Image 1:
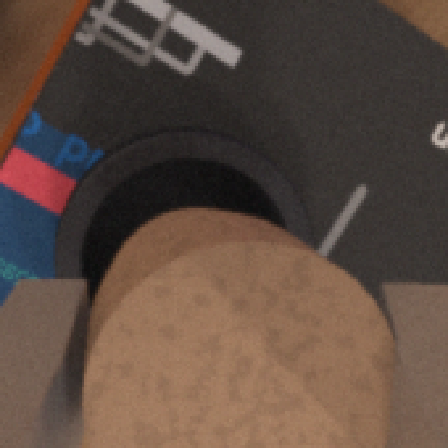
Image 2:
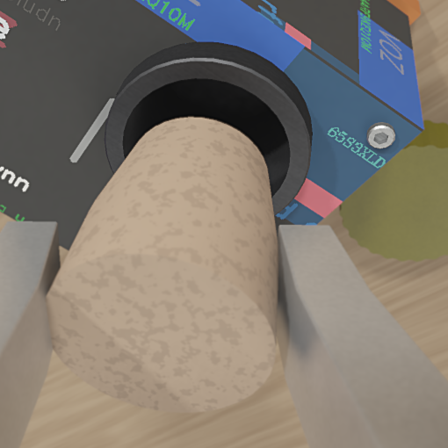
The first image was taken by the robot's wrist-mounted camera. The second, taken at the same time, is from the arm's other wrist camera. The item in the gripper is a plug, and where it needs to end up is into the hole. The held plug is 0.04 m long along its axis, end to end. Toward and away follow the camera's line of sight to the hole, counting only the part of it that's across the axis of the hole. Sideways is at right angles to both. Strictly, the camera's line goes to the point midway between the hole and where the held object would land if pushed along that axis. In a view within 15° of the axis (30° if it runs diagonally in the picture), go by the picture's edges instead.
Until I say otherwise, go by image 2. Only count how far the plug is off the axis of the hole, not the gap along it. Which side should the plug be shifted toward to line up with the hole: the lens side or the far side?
the far side
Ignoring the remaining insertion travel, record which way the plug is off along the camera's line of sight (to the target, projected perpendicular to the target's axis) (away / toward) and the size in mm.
Toward, 2.0 mm
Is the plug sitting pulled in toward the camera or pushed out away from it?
Pulled in toward the camera, 2.0 mm.
